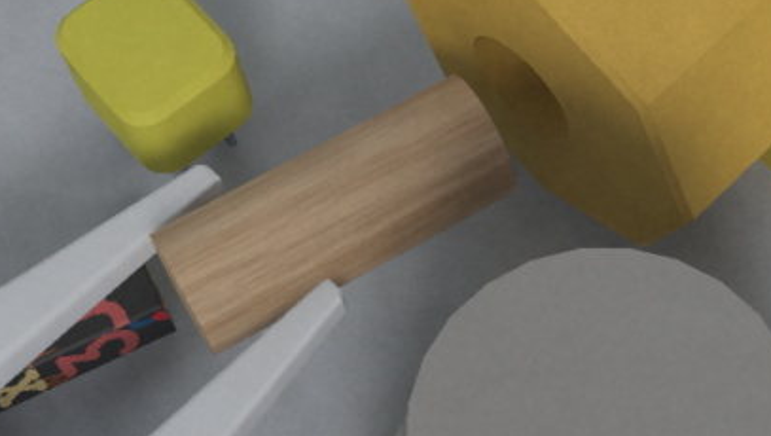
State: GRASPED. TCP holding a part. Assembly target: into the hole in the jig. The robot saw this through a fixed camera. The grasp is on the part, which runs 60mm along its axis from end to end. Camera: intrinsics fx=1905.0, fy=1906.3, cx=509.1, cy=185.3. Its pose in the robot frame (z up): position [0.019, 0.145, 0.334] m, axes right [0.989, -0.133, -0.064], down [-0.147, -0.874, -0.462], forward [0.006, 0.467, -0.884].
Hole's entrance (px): [520, 88]
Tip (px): [483, 133]
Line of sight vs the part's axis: 78°
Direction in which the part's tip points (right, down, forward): [0.86, -0.47, 0.21]
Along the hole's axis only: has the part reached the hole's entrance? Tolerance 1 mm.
No
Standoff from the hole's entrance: 9.6 mm
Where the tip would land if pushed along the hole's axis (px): [520, 99]
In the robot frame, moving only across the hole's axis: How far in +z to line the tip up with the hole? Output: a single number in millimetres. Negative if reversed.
+4.2
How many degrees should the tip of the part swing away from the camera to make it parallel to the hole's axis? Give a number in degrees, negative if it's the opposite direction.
+5
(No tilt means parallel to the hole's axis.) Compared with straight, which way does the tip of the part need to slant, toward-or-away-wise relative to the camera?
Away from the camera
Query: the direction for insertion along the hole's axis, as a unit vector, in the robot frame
[0.80, 0.61, 0.00]
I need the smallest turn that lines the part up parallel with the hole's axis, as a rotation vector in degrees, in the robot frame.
[1, -1, 14]
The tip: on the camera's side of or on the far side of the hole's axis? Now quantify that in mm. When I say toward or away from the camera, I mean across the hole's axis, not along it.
Far side, 3.9 mm
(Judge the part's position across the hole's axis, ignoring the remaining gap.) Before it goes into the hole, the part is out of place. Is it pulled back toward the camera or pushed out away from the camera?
Pushed out
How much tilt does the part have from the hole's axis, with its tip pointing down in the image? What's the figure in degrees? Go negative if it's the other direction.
+14
